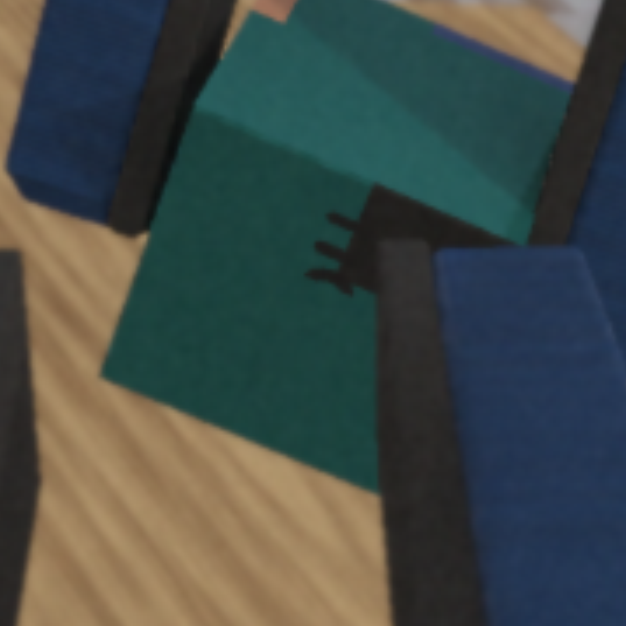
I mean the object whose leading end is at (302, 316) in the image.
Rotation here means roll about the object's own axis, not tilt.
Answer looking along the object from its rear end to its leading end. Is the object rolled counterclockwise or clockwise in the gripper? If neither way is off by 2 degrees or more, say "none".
Counterclockwise
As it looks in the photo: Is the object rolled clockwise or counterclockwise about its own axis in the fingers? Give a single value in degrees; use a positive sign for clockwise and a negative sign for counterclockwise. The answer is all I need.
6
